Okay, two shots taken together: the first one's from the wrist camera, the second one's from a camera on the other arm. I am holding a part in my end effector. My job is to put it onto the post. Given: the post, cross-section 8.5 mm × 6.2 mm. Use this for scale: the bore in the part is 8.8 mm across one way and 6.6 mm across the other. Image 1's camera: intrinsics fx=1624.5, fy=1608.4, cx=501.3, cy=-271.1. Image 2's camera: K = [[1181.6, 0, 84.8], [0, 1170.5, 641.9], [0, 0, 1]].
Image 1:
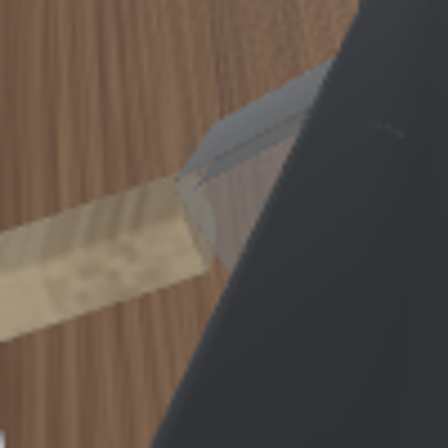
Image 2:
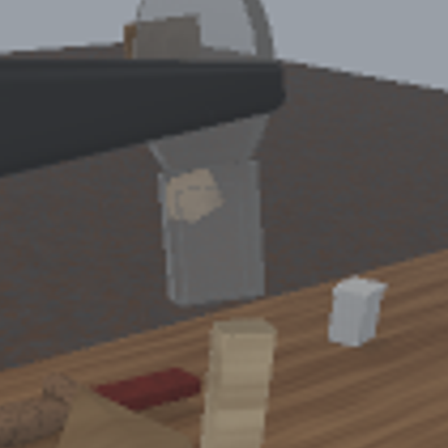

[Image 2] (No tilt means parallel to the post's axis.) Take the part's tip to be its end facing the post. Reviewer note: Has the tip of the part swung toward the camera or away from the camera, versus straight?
The tip has swung 11° toward the camera.

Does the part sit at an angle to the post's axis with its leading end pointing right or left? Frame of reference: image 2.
Right

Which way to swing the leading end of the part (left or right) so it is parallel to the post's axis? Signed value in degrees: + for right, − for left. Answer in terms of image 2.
-10

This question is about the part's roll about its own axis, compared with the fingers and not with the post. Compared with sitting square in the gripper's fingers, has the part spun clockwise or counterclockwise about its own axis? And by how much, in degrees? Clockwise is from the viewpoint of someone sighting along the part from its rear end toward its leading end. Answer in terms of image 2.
Clockwise, 11 deg

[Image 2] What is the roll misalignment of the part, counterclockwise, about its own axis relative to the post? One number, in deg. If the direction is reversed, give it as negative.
-11

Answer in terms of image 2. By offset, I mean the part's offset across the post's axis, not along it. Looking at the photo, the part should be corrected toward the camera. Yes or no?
Yes

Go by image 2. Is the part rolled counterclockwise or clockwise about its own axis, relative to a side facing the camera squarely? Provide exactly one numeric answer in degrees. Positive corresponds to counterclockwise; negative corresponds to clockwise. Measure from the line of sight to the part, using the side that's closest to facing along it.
+7
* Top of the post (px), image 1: x=199, y=219
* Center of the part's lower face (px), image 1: x=226, y=205
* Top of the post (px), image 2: x=244, y=326
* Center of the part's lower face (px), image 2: x=216, y=297
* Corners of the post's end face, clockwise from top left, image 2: x=210, y=321, x=263, y=318, x=279, y=332, x=224, y=335
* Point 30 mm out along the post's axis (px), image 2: x=270, y=109
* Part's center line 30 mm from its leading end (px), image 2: x=199, y=75
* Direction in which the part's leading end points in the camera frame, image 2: [0.12, 0.92, 0.38]
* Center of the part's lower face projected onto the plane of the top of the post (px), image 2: x=213, y=322
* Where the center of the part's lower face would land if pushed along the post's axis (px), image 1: x=184, y=219
